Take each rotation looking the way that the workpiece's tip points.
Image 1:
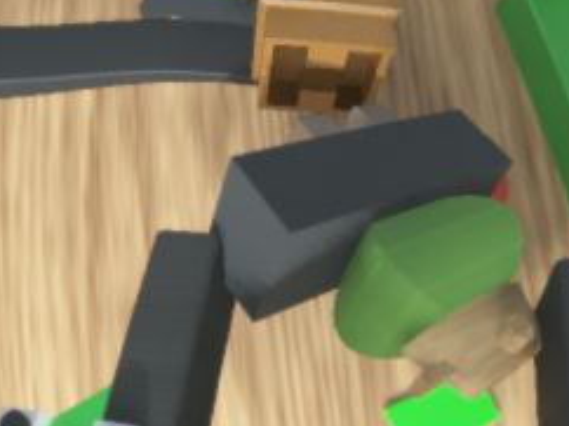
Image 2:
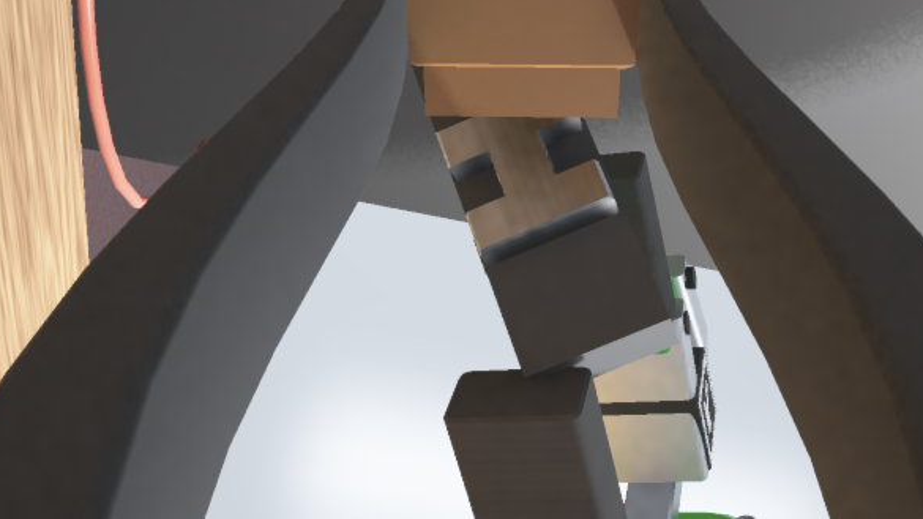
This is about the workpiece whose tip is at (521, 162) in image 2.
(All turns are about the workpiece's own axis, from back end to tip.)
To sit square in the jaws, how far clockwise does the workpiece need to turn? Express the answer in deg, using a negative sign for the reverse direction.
-26
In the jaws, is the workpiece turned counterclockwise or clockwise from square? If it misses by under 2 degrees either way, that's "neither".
Clockwise
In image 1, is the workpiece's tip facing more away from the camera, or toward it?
Away
